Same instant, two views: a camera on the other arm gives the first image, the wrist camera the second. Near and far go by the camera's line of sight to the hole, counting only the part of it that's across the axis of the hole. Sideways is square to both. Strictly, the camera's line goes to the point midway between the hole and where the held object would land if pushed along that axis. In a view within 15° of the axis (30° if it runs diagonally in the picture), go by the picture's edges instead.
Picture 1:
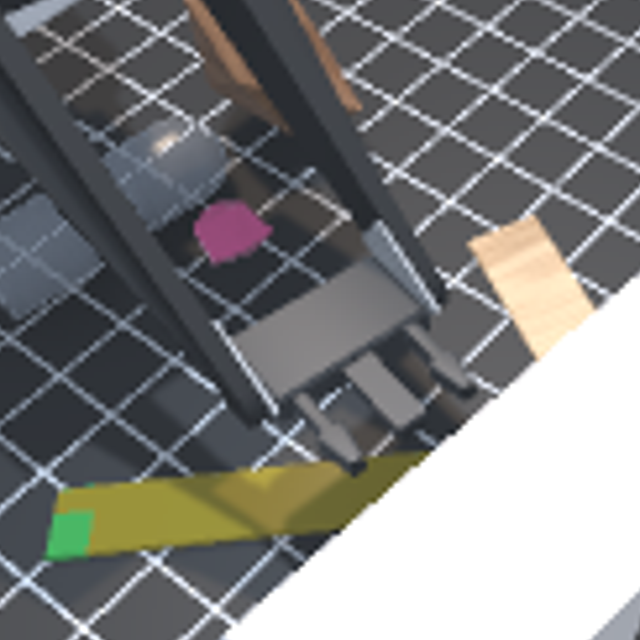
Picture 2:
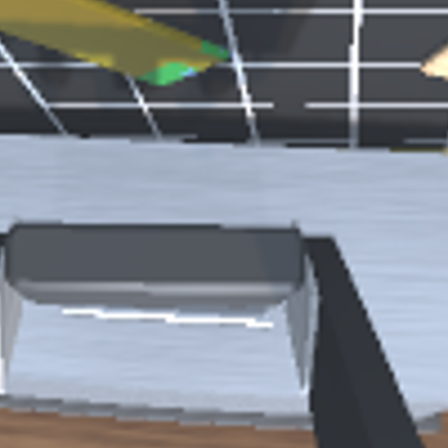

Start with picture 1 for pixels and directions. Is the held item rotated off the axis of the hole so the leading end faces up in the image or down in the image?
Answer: down
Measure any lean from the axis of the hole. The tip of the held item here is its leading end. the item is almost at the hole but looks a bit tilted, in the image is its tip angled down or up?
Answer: its tip is angled down.
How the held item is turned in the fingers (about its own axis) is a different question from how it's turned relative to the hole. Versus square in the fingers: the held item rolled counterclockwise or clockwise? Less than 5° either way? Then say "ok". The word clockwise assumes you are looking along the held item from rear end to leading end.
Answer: ok
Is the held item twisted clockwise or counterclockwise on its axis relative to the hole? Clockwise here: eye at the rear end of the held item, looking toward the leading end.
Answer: counterclockwise
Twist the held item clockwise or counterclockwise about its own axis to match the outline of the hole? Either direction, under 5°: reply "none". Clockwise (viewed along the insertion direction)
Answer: none
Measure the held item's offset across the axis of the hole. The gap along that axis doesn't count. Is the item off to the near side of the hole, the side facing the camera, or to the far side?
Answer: near
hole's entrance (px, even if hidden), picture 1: [459, 459]
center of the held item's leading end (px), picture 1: [415, 428]
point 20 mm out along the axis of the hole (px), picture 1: [393, 405]
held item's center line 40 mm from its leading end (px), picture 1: [301, 307]
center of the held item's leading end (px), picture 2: [153, 291]
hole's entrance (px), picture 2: [166, 294]
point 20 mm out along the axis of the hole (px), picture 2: [158, 271]
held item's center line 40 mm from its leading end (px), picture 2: [155, 257]
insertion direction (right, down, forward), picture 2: [0.10, 0.33, 0.94]
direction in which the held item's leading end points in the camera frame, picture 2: [0.01, 0.26, 0.97]
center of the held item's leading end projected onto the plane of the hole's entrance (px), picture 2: [158, 303]
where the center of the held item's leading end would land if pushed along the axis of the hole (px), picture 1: [453, 459]
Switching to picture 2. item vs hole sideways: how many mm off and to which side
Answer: 1.5 mm, left
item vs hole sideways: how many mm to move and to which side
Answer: 1.5 mm, right
